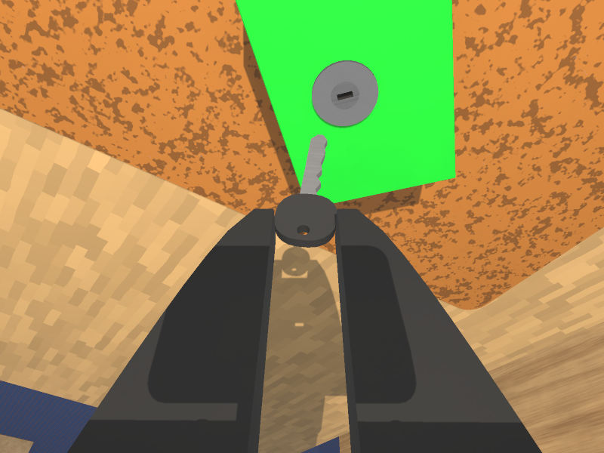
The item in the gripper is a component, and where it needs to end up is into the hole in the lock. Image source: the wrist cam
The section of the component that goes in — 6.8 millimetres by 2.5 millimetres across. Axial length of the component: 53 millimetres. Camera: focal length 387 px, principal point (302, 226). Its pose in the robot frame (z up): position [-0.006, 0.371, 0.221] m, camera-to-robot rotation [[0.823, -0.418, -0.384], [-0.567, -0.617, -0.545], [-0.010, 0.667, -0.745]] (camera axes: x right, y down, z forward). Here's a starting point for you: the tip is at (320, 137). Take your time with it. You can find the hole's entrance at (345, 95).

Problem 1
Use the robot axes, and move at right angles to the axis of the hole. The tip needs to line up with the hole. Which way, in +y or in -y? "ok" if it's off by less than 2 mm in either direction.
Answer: -y
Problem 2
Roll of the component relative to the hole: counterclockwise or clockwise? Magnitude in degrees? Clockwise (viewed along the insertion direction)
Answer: clockwise, 15°
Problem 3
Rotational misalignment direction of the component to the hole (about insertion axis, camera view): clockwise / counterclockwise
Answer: clockwise
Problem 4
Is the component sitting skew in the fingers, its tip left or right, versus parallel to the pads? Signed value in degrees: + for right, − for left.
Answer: 7
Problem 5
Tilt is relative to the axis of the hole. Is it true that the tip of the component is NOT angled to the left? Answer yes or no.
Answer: yes
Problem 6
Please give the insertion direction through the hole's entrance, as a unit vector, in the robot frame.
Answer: [0.00, 0.00, -1.00]
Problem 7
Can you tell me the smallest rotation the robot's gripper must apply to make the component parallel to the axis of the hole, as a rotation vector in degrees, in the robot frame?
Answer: [-2, 11, 0]
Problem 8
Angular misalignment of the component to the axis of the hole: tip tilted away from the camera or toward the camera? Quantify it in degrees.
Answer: toward, 7°
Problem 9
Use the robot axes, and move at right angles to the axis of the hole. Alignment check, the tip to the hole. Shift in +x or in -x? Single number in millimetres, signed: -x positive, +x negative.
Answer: -11.4
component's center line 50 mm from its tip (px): (303, 234)
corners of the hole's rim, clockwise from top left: (336, 94), (352, 90), (353, 96), (338, 100)
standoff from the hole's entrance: 32.6 mm
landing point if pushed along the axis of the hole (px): (318, 101)
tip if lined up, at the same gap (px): (351, 130)
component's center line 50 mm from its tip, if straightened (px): (324, 220)
